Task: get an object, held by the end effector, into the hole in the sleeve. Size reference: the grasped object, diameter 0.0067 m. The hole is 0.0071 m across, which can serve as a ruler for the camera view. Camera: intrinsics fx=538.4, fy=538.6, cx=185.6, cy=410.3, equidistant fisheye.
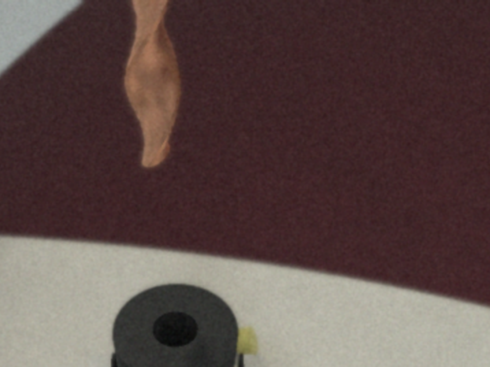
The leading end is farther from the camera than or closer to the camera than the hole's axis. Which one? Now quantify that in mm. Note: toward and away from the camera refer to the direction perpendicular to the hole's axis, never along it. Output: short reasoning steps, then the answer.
Leading end at (156, 154), hole at (175, 328)
Gap along the axis ≈ 25.6 mm
Pushed straight in, it lands at (162, 284)
Its miss has a component of 44.6 px farther from the camera
Scale that way ≈ 4.65 px/mm
Offset = 44.6 / 4.65 = 9.6 mm
So: 9.6 mm farther
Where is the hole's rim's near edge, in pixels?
(176, 347)
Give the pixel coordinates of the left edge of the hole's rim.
(152, 330)
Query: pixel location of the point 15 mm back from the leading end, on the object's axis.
(151, 51)
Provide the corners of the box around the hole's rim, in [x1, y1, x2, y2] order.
[152, 311, 198, 347]
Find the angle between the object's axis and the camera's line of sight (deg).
58
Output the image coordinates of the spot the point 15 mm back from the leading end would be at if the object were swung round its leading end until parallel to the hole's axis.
(151, 51)
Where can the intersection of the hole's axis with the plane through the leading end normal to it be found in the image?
(170, 195)
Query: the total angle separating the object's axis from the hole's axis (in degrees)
0
